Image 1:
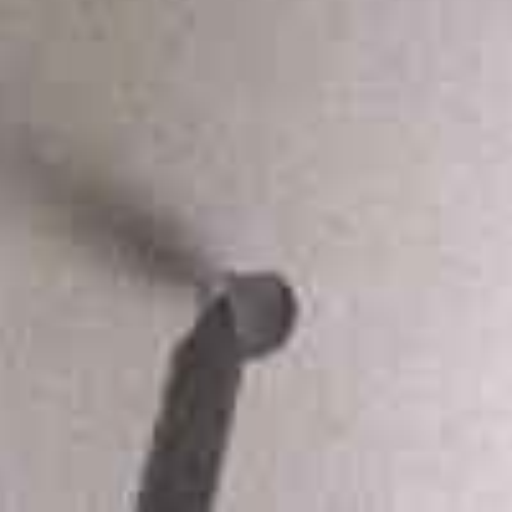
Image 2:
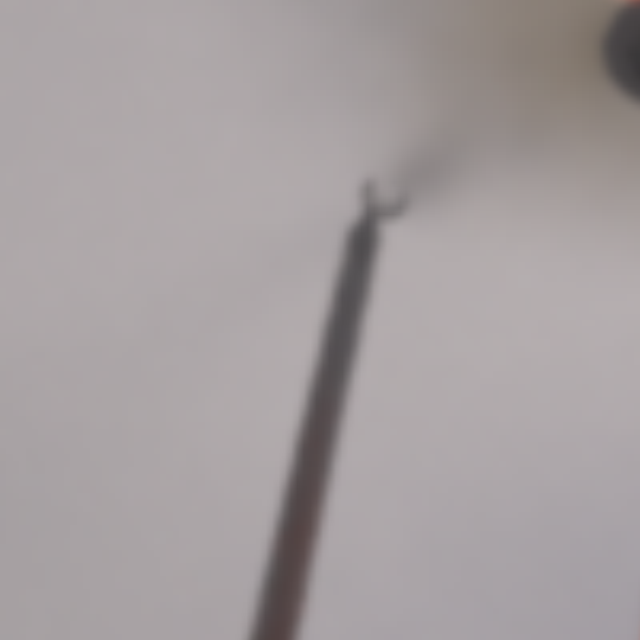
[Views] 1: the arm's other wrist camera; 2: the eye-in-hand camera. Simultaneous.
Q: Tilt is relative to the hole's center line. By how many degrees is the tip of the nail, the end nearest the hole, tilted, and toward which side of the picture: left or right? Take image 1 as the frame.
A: 6° to the right
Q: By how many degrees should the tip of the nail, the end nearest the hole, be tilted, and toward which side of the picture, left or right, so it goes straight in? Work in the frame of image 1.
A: 6° to the left
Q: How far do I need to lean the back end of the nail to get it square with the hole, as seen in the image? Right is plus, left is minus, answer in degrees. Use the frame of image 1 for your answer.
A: 6°
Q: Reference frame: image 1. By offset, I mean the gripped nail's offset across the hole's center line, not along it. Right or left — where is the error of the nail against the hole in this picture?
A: Left
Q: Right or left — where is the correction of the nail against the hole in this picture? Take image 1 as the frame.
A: Right
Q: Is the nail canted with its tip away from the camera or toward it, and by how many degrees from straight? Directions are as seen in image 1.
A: Tip toward the camera, 11°
